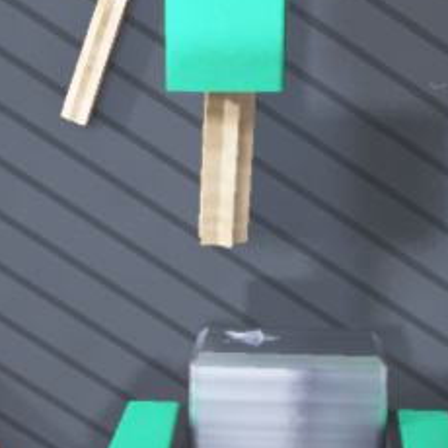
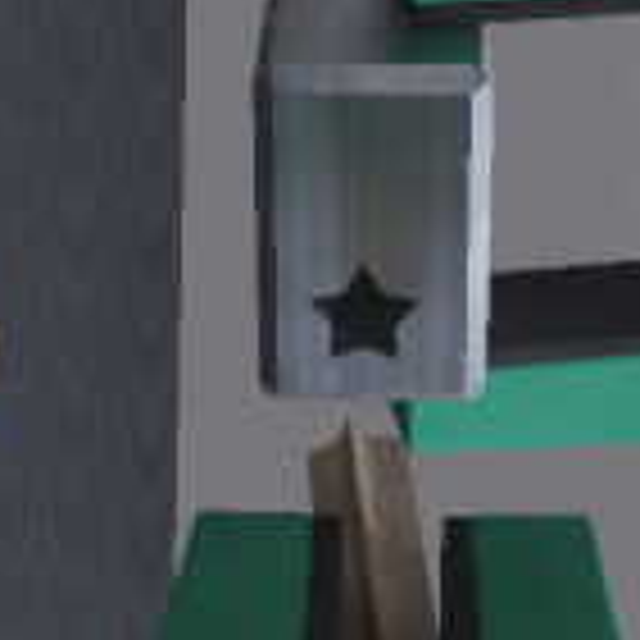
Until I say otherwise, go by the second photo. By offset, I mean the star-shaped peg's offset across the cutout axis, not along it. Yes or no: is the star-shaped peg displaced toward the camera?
No
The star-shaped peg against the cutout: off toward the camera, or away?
away
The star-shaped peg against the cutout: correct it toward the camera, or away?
toward the camera
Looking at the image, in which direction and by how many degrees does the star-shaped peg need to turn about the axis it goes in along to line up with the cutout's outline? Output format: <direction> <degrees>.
clockwise 9
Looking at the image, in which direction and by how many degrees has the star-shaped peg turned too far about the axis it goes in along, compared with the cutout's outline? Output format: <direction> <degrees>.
counterclockwise 9
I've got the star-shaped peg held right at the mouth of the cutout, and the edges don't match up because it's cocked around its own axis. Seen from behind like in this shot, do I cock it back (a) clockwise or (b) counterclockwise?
a
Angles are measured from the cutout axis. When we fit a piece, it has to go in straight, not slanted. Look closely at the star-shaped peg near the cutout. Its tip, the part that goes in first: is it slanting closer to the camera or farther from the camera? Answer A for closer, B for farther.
B
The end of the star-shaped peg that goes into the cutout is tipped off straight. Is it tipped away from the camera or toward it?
away
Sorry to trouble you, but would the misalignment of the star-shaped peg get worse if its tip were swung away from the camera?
Yes
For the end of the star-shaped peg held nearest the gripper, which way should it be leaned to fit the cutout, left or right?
left
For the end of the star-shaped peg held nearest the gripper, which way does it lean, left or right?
right
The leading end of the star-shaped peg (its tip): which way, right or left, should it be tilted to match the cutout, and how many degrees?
Right, 4°
